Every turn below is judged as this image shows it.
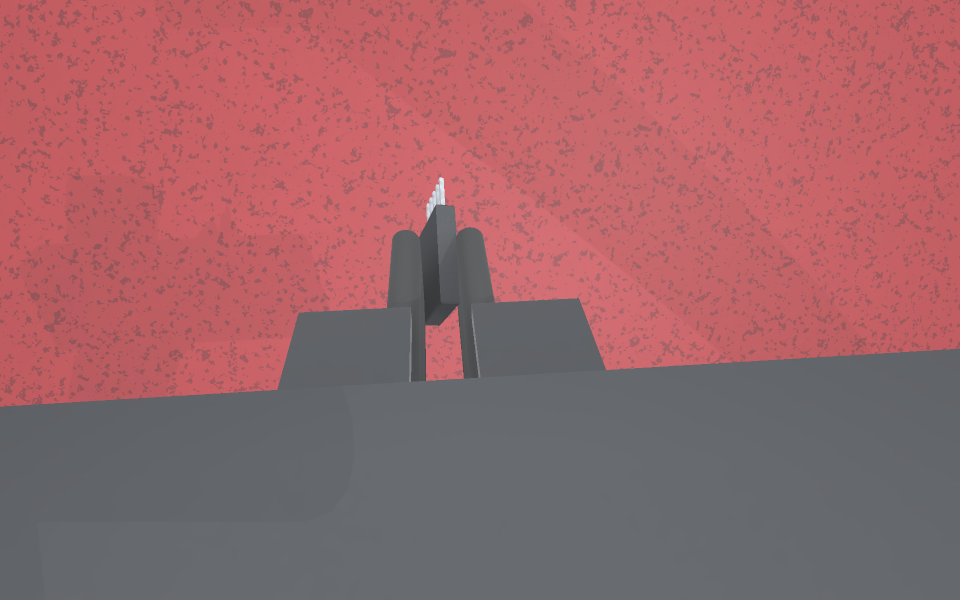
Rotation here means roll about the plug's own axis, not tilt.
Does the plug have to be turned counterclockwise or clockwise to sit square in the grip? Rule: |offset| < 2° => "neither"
Counterclockwise
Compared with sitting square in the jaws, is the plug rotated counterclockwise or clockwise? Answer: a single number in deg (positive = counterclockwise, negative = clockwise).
-15
